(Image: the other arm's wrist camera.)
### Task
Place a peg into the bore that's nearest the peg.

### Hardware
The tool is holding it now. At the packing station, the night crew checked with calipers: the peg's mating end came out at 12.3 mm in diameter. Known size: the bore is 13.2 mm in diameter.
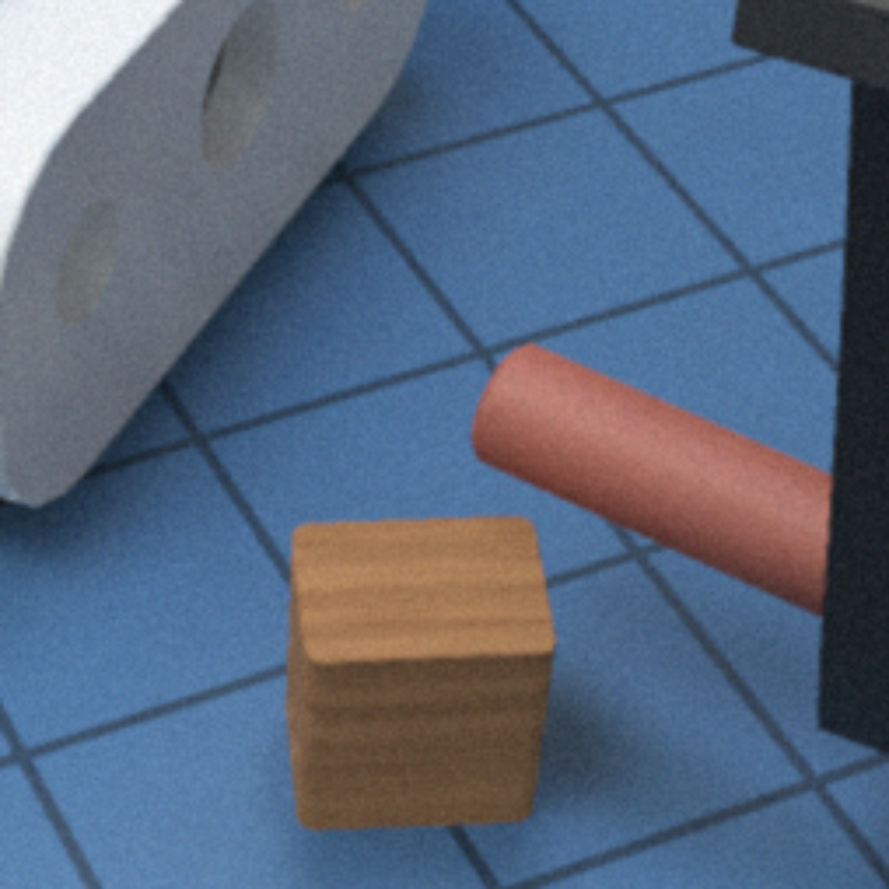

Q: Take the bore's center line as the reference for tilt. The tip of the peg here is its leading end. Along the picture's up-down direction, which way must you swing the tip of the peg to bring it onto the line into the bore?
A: Downward
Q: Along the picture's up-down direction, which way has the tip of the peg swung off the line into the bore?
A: Upward
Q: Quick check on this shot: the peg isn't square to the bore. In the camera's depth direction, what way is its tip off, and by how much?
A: Away from the camera, 5°
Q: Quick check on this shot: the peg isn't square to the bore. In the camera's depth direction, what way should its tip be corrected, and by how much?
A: Toward the camera, 5°
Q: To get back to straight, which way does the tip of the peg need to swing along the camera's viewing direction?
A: Toward the camera
